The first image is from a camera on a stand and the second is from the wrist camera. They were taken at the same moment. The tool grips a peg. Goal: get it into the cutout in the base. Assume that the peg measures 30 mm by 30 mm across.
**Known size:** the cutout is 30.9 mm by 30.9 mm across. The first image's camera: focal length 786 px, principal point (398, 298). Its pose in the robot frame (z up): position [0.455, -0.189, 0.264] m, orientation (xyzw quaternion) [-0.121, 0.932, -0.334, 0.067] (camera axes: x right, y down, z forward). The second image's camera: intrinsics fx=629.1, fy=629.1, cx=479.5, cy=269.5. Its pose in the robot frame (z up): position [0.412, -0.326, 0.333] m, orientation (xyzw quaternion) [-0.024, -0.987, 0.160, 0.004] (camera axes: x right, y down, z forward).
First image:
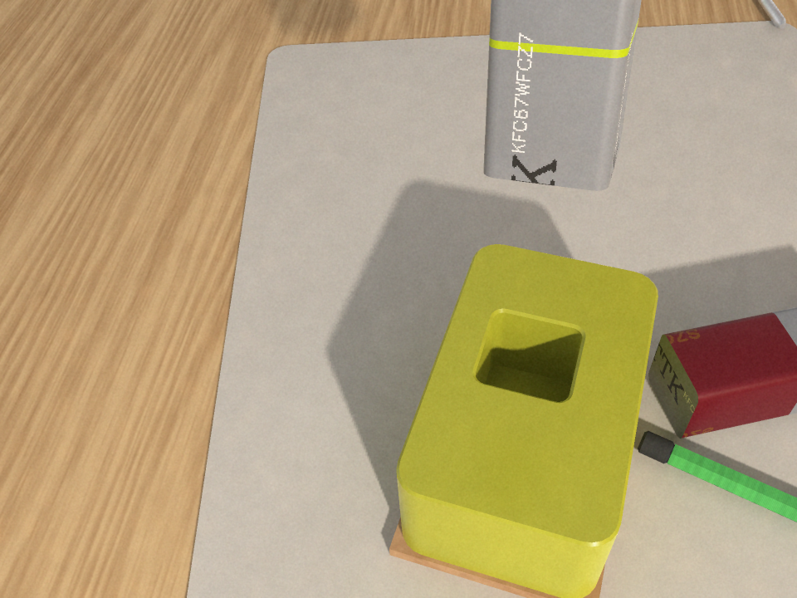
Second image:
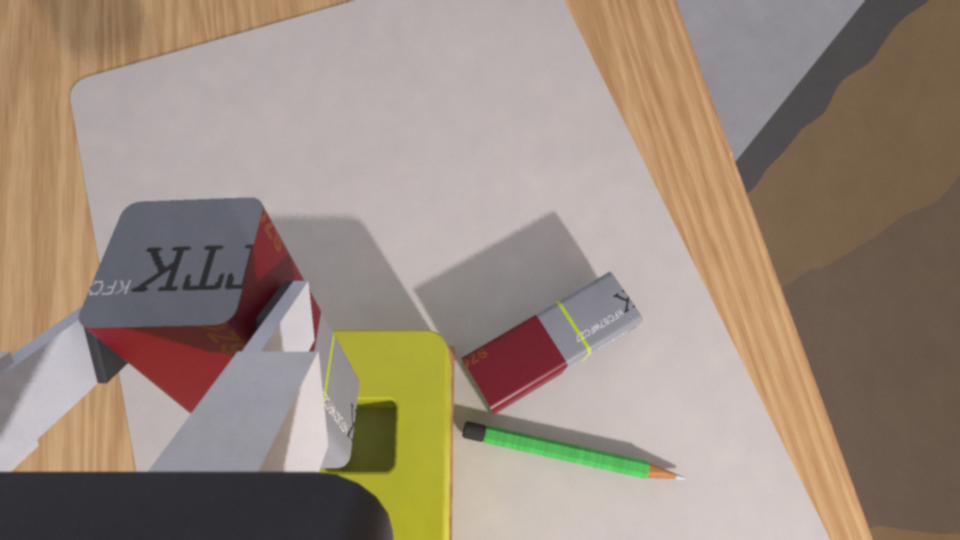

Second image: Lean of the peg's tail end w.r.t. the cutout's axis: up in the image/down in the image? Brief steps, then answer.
Tip at (307, 419)
50 mm back along its center line: (247, 346)
If it were straight, that would be at (251, 400)
The difference has a component of 55.8 px up in the image
At about 4.21 px/mm, that's 55.8 / 4.21 = 13.3 mm
Its tail end leans asin(13.3 / 50) = 15° that way, so its tip points down in the image
Final answer: up
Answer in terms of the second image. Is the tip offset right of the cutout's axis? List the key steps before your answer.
Tip at (307, 419), cutout at (360, 434)
Gap along the axis ≈ 84.0 mm
Pushed straight in, it lands at (357, 436)
Its miss has a component of 2.6 px left
Scale that way ≈ 2.29 px/mm
Offset = 2.6 / 2.29 = 1.1 mm
Final answer: no
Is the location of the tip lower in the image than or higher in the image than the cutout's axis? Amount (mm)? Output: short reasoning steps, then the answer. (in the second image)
Tip at (307, 419), cutout at (360, 434)
Gap along the axis ≈ 84.0 mm
Pushed straight in, it lands at (357, 436)
Its miss has a component of 1.9 px down in the image
Scale that way ≈ 2.37 px/mm
Offset = 1.9 / 2.37 = 0.8 mm
Final answer: lower, 0.8 mm
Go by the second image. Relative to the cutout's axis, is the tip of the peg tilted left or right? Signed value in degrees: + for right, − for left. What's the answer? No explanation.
4
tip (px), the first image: (553, 158)
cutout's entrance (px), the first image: (529, 353)
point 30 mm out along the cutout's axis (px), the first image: (538, 295)
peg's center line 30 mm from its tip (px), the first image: (565, 37)
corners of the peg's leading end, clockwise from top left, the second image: (269, 375), (360, 373), (349, 467), (249, 468)
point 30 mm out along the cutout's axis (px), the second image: (346, 429)
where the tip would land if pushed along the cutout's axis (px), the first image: (526, 354)
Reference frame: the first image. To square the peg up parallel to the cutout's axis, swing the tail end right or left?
right
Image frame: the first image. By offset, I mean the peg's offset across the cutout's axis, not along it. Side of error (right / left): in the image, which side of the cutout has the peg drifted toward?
Left
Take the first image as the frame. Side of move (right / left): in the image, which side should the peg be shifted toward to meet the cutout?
Right
